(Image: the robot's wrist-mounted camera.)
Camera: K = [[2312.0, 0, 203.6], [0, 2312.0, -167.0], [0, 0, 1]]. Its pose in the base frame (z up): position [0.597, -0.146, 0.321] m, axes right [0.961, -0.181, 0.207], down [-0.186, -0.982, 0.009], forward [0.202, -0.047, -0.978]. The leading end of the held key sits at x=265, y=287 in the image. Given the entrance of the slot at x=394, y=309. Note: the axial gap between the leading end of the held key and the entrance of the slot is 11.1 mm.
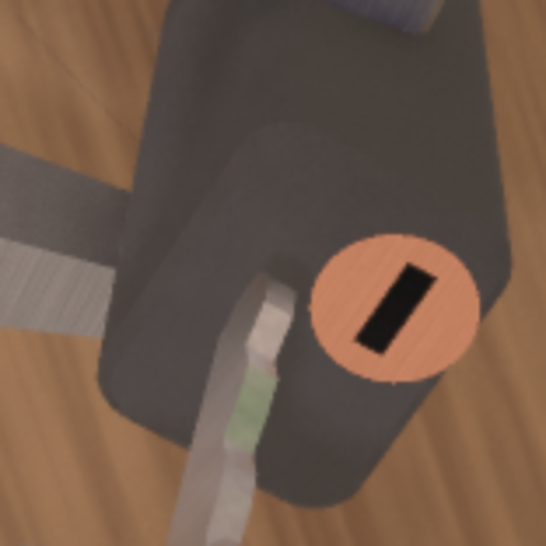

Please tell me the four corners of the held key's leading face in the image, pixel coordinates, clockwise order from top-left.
x=260, y=269, x=287, y=285, x=271, y=305, x=244, y=289
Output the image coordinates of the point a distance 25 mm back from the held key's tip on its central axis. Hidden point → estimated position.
x=212, y=509
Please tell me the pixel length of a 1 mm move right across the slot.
11.5
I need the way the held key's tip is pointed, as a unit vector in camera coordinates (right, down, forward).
[0.18, -0.48, 0.86]
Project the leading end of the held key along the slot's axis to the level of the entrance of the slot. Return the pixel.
x=270, y=220
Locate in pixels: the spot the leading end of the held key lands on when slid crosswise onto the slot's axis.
x=397, y=380
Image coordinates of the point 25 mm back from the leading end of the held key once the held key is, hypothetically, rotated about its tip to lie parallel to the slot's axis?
x=253, y=468
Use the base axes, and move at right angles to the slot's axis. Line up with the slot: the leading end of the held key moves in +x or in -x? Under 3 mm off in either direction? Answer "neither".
+x
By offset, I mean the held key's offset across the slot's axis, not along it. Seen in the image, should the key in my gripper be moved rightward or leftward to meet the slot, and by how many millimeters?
Rightward, 10.9 mm
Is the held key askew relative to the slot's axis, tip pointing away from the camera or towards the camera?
Towards
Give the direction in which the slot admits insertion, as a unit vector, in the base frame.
[0.31, 0.27, -0.91]
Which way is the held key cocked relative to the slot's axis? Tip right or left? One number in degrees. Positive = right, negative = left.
7
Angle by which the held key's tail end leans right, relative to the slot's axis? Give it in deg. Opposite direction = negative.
-7
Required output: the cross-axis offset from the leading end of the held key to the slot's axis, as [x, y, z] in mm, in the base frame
[9.5, -10.0, 0.2]
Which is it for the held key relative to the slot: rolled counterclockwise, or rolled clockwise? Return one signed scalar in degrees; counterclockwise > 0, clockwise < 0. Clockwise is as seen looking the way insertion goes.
-1
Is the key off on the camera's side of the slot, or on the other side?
the camera's side
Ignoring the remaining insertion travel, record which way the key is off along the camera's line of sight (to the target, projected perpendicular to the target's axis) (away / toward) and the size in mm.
Toward, 8.4 mm
